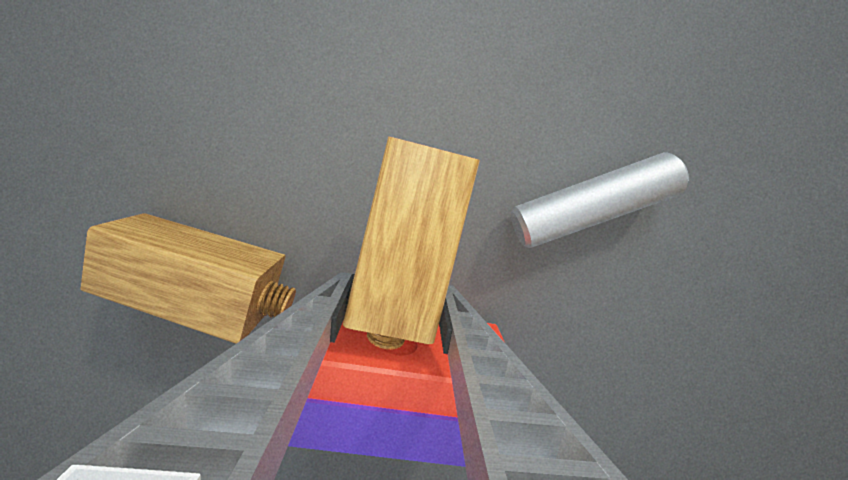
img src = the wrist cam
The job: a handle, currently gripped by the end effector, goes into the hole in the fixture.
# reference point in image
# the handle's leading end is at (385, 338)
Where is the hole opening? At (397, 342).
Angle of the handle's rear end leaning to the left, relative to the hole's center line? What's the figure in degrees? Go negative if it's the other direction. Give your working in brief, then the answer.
Tip at (385, 338)
50 mm back along its center line: (414, 219)
If it were straight, that would be at (407, 218)
The difference has a component of 7.5 px to the right
At about 2.77 px/mm, that's 7.5 / 2.77 = 2.7 mm
Its rear end leans asin(2.7 / 50) = 3° that way, so its tip points to the left
Answer: -3
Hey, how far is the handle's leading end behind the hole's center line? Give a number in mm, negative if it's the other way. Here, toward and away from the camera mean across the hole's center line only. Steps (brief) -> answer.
Tip at (385, 338), hole at (397, 342)
Gap along the axis ≈ 3.2 mm
Pushed straight in, it lands at (384, 345)
Its miss has a component of 4.4 px toward the viewer
Scale that way ≈ 1.43 px/mm
Offset = 4.4 / 1.43 = 3.1 mm
Answer: -3.1
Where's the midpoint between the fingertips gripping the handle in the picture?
(396, 289)
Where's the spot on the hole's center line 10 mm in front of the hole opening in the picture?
(402, 321)
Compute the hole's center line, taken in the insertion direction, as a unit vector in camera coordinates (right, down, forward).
[-0.19, 0.95, 0.27]
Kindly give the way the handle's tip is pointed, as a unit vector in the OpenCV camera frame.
[-0.24, 0.93, 0.26]
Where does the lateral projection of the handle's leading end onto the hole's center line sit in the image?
(399, 336)
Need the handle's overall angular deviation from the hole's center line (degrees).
3°
